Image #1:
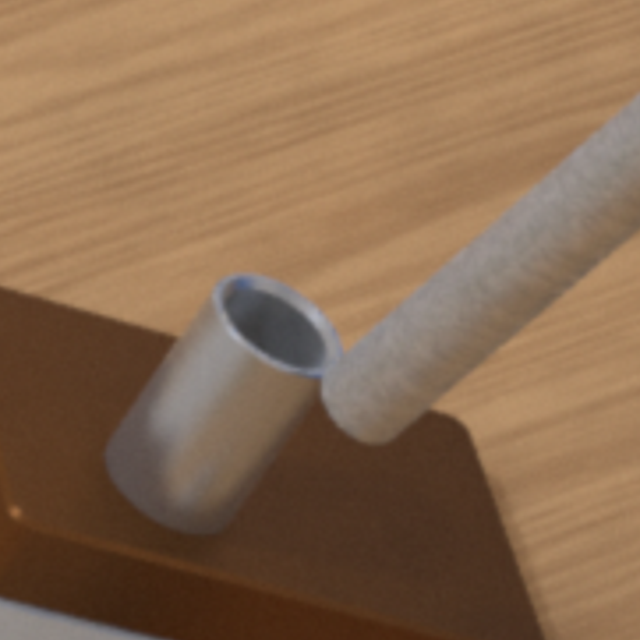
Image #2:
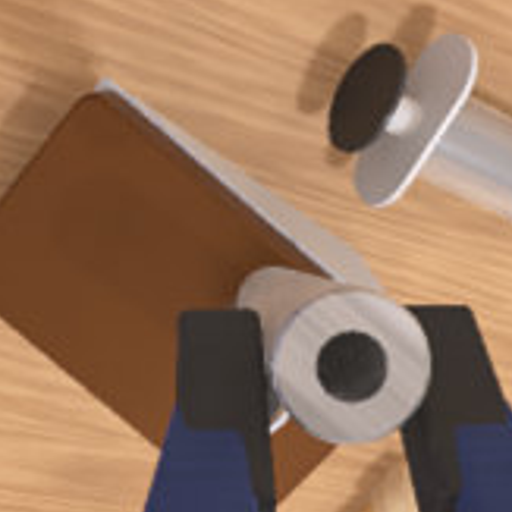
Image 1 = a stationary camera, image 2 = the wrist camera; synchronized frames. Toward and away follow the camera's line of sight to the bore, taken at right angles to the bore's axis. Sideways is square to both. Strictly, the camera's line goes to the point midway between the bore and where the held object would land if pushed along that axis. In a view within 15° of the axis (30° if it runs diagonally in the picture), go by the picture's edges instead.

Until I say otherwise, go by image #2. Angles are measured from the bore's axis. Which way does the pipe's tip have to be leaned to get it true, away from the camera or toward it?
Toward
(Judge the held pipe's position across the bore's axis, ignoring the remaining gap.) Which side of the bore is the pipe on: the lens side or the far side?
the lens side
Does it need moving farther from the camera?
Yes.
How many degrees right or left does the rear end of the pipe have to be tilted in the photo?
4° left.
